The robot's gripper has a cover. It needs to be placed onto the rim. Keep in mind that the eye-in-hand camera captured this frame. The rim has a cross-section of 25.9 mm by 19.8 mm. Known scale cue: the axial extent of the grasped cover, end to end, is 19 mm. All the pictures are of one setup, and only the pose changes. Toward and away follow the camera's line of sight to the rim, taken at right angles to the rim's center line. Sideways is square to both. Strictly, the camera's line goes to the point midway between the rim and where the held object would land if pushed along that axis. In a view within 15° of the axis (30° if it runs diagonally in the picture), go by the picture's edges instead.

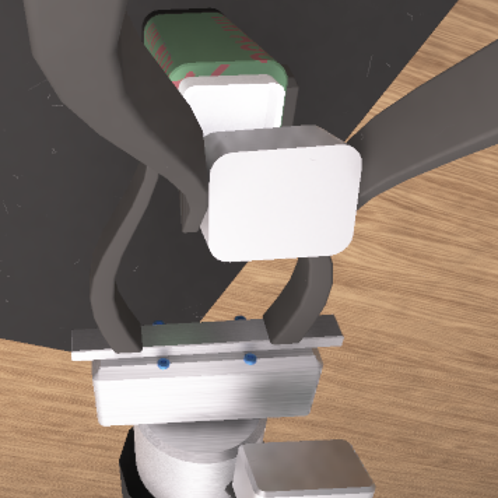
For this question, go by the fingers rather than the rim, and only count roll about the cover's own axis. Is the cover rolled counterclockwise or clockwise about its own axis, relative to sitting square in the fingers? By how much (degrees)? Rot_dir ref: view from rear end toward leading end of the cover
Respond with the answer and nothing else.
0°

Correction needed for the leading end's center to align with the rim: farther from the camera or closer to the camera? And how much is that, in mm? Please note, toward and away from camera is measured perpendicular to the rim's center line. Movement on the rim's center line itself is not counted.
3.9 mm closer

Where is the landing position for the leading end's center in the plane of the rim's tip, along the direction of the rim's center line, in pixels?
(234, 137)

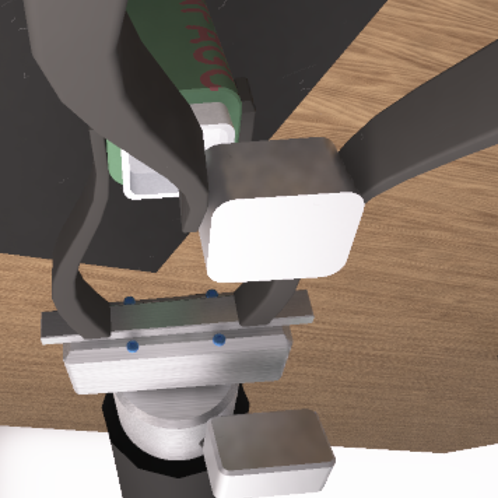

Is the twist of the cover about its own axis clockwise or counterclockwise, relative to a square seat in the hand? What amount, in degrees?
0°

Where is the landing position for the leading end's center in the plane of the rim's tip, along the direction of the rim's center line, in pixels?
(252, 156)

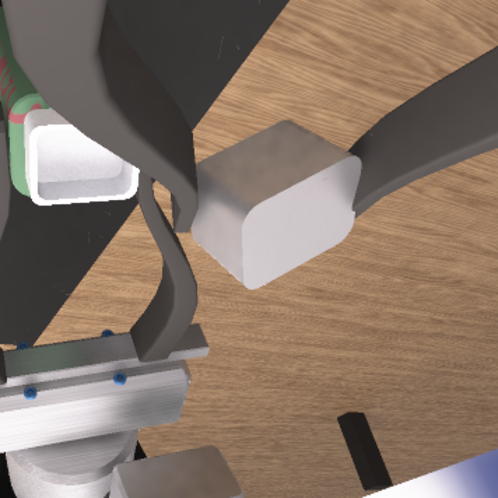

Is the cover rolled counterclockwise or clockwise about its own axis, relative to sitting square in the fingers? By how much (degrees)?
8° counterclockwise

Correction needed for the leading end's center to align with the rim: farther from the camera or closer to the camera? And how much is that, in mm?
19.6 mm closer

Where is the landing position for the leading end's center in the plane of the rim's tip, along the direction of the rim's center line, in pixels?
(220, 157)
